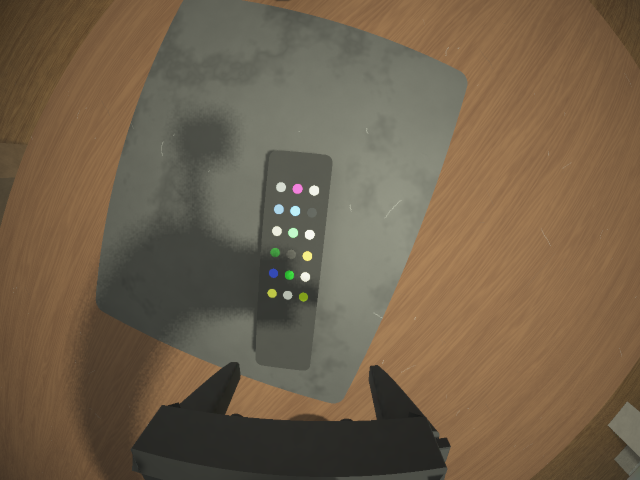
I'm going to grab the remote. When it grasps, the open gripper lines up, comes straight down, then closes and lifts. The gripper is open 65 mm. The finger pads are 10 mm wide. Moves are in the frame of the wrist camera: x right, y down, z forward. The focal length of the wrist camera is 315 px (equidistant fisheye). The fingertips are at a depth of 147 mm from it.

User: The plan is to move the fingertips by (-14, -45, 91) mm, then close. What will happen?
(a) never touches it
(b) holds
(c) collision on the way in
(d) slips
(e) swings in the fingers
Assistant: b
